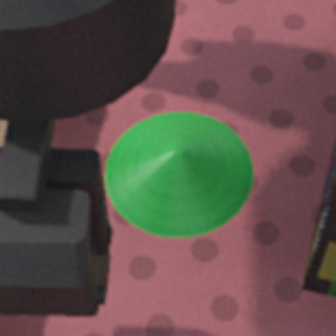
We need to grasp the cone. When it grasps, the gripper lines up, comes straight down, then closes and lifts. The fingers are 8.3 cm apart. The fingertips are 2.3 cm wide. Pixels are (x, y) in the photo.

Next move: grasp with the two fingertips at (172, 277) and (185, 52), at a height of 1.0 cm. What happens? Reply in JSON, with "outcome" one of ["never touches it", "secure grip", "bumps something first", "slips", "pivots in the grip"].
{"outcome": "slips"}
